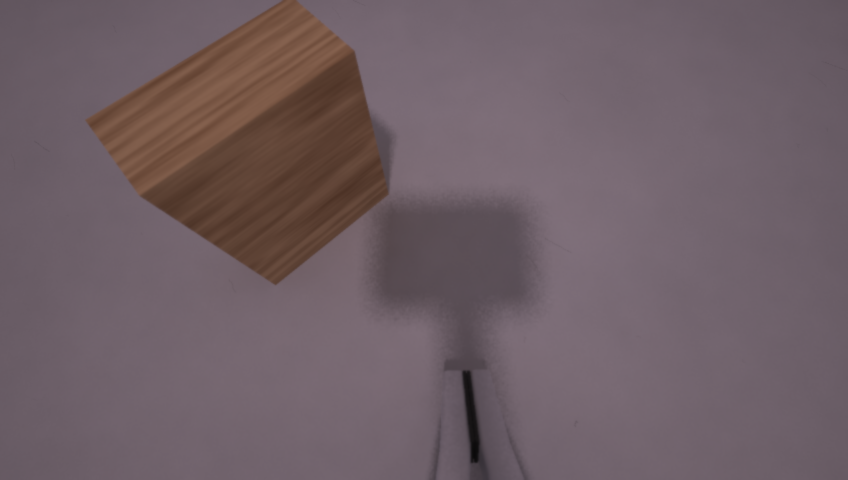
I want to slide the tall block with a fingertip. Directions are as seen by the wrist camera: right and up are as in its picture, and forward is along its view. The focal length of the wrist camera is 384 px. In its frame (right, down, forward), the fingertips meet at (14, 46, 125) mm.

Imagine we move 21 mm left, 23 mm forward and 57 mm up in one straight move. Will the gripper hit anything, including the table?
No
